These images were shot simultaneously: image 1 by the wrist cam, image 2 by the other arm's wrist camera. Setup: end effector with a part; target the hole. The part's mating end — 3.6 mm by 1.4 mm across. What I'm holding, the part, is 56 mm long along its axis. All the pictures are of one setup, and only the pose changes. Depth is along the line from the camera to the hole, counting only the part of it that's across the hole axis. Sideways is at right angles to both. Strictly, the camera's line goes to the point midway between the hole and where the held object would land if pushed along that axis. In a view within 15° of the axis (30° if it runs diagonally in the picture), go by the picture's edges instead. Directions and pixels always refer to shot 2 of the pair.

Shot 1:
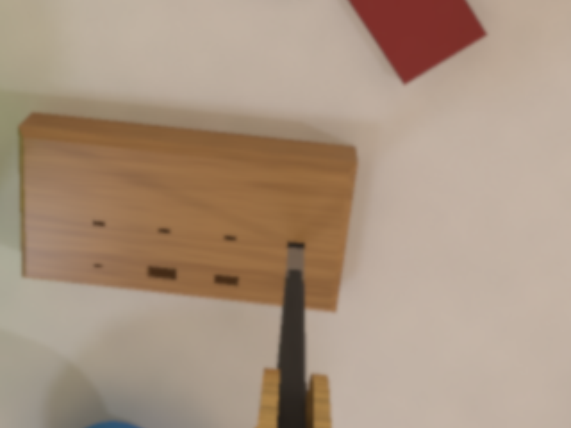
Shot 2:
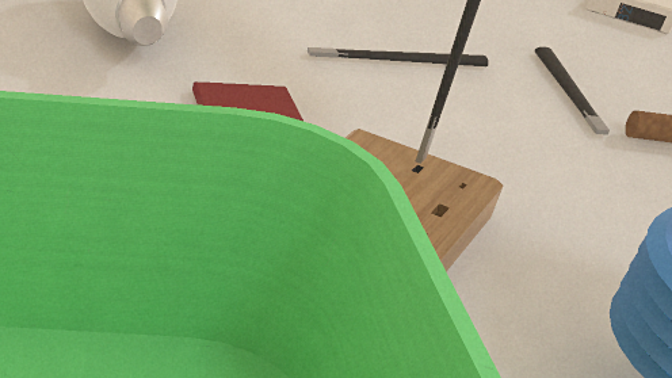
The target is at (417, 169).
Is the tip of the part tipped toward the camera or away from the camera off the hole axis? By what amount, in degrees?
0°

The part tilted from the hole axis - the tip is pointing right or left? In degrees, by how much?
0°

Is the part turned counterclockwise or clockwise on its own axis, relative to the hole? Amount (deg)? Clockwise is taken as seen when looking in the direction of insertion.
0°

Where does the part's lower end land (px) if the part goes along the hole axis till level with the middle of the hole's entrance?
(417, 169)

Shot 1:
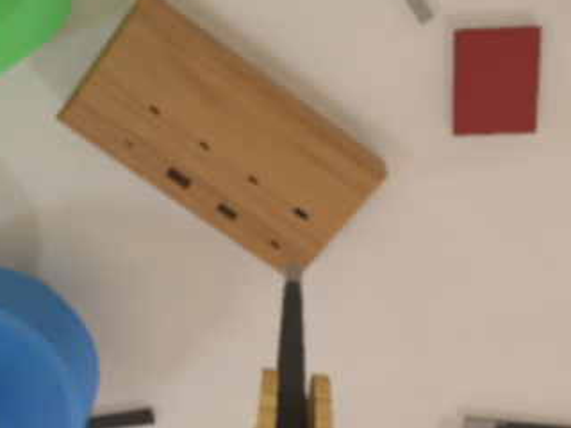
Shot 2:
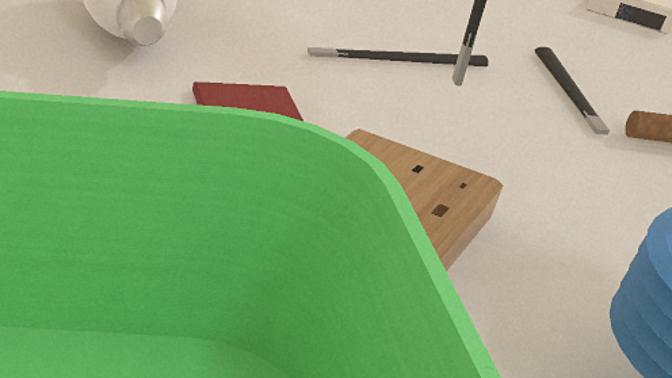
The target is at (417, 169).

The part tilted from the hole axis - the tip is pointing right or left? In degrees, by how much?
Right, 2°

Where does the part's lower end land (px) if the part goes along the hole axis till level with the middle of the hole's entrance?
(425, 172)

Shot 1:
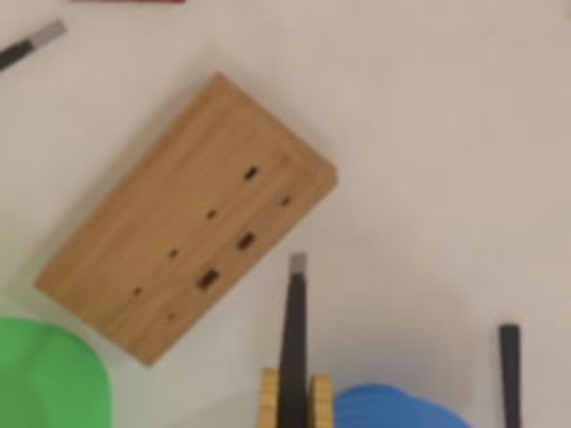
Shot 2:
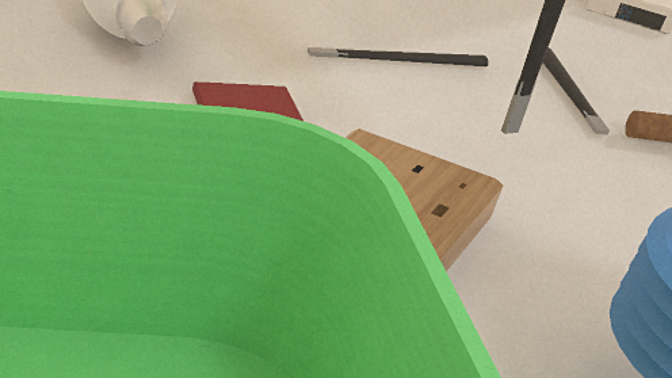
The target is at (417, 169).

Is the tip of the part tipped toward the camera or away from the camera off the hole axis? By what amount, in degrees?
Toward, 1°

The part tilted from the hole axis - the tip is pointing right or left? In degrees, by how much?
Right, 2°

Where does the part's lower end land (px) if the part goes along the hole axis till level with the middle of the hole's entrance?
(484, 196)

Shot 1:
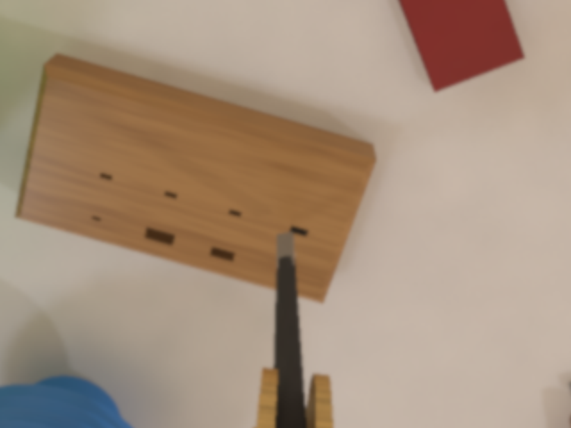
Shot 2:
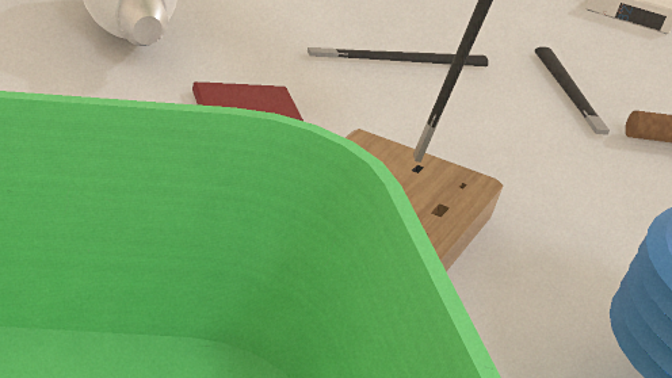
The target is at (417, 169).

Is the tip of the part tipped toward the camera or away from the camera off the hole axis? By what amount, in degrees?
Toward, 3°

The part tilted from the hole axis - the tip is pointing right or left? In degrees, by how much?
Left, 5°

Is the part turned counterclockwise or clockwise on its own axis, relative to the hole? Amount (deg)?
Counterclockwise, 28°

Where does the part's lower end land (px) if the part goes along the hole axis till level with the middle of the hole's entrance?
(411, 173)
